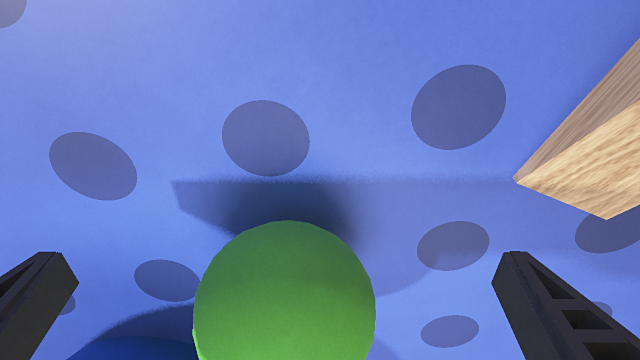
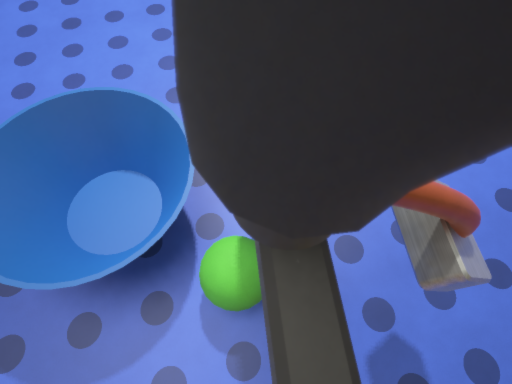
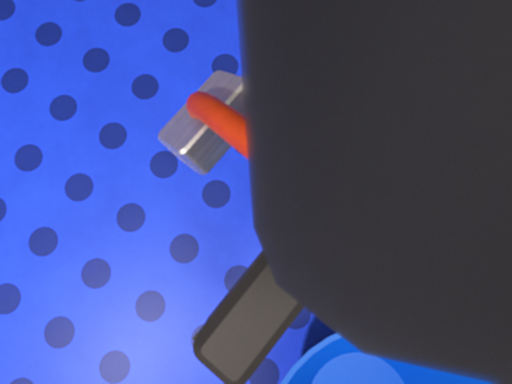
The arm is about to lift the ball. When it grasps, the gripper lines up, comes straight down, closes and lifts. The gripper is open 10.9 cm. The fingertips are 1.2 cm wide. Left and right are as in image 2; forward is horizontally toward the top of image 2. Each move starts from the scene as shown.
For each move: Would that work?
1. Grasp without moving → No
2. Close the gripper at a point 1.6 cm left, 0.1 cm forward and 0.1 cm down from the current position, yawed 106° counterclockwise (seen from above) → Yes
